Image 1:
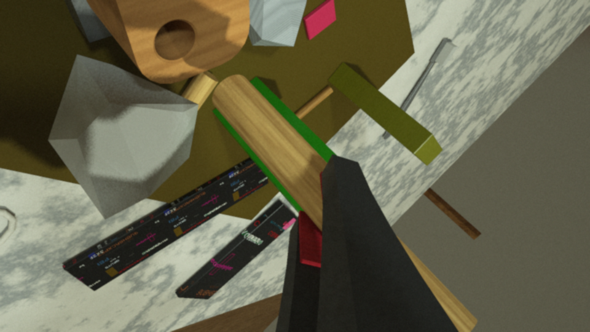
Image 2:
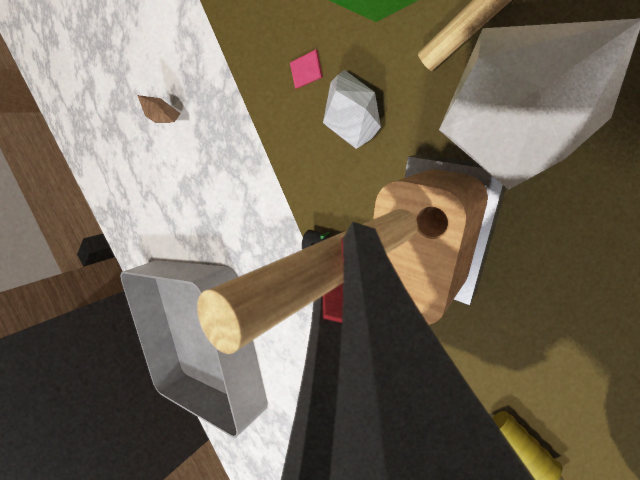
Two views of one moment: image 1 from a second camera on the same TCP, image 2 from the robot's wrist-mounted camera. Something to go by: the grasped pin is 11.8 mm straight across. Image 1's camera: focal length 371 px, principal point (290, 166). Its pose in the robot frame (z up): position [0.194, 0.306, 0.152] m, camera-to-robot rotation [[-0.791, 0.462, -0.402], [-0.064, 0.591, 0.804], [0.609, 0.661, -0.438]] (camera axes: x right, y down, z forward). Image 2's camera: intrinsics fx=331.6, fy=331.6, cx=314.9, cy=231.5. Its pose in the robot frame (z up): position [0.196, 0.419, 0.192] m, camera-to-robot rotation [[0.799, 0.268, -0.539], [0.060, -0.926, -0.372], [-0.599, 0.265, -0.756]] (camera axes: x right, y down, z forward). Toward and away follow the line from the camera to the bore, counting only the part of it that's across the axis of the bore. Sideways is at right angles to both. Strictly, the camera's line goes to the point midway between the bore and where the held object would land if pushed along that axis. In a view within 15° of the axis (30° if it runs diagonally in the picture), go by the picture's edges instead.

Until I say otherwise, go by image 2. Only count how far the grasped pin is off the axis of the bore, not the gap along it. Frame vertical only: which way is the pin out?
Toward the top
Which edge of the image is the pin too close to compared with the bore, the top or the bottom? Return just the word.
top
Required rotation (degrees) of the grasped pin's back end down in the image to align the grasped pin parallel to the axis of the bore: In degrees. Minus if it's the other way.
2
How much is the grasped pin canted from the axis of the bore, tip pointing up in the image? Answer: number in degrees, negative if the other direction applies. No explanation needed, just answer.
-2
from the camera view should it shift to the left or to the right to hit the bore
to the right
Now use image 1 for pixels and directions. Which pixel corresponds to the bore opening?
(176, 42)
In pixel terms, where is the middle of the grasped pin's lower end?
(230, 92)
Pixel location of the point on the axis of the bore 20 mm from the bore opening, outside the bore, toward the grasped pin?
(211, 79)
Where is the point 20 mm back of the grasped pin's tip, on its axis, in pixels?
(272, 138)
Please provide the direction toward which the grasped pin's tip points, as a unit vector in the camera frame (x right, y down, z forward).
[-0.61, -0.68, 0.40]
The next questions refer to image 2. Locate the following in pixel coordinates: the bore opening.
(431, 222)
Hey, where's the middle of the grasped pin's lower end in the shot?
(401, 225)
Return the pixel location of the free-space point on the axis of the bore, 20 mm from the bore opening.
(413, 235)
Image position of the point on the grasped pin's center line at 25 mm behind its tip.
(368, 242)
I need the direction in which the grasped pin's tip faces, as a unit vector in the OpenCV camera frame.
[0.60, -0.23, 0.77]
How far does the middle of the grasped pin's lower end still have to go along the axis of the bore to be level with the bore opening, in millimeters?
23.3 mm
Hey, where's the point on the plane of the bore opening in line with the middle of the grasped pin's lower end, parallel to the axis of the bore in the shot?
(424, 211)
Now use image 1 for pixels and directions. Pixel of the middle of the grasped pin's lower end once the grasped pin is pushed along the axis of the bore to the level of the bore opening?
(189, 49)
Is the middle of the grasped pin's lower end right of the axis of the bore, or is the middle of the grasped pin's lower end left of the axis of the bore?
Right
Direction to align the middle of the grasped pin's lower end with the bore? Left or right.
Left
